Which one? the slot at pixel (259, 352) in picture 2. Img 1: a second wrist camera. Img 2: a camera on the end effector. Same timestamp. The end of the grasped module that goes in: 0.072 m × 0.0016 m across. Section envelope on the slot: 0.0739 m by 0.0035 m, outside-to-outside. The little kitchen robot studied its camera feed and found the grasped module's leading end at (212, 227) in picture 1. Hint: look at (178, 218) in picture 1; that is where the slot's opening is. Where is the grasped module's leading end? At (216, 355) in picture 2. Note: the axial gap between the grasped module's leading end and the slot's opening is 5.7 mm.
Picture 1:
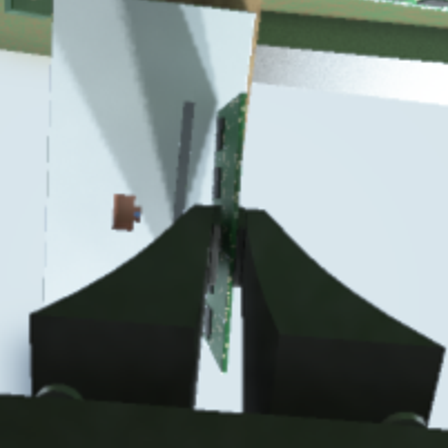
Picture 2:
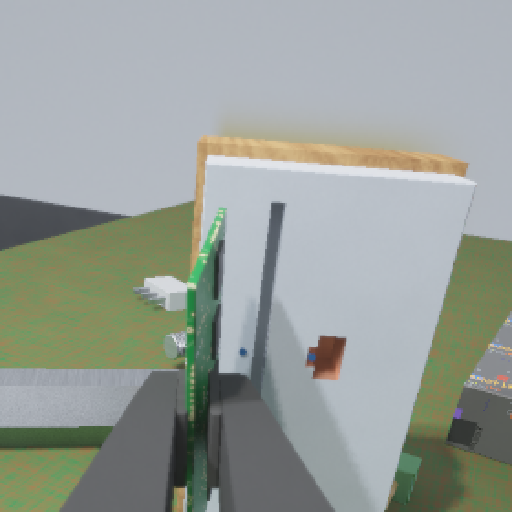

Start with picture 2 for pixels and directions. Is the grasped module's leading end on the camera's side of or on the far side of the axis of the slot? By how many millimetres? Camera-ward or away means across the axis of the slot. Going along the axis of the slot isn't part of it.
camera's side, 2 mm
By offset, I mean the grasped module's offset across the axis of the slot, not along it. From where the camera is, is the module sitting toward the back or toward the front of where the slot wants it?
front
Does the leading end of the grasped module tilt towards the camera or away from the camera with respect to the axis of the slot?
towards
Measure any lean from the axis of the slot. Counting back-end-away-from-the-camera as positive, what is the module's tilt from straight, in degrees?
7 degrees
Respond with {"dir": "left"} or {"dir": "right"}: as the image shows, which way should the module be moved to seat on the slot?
{"dir": "right"}
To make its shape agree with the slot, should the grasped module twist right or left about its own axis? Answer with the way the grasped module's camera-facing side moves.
right
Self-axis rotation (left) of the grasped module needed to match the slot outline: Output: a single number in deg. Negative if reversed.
-2
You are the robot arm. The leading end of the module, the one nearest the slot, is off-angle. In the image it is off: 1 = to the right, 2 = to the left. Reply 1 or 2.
1
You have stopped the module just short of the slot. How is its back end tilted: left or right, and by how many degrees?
Left, 6°
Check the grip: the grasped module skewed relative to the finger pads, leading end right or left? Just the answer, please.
right
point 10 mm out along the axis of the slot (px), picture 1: (177, 223)
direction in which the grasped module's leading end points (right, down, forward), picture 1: [-0.13, -0.18, 0.97]
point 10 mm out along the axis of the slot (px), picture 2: (261, 368)
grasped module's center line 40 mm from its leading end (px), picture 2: (191, 453)
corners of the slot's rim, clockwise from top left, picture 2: (271, 201), (286, 202), (251, 471), (239, 470)
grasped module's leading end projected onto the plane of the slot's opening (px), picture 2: (217, 346)
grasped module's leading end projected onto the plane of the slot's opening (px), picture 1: (211, 224)
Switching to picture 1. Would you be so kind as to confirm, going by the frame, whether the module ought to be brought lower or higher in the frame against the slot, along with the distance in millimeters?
Higher, 2 mm
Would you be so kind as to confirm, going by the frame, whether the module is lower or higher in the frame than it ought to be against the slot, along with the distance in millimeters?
Lower, 2 mm
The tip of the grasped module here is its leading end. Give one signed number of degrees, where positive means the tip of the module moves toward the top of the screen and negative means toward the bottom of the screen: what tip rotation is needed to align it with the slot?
7
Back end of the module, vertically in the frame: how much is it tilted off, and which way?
7°, up
